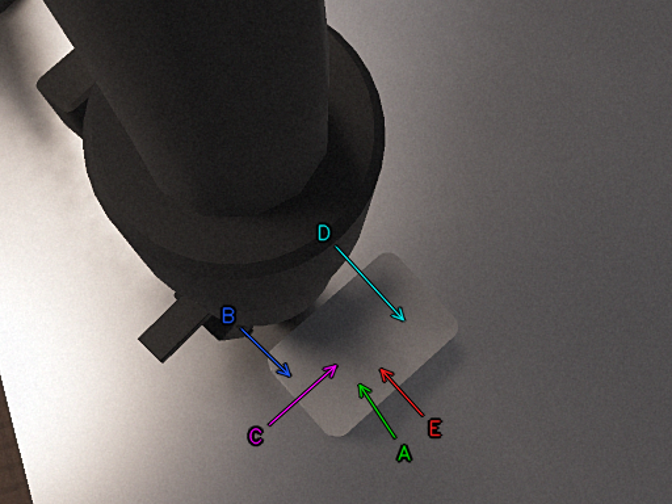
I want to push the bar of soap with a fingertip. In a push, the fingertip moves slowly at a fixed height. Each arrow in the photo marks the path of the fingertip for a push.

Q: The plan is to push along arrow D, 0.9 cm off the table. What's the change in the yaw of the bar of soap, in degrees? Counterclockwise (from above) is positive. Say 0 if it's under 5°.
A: -41
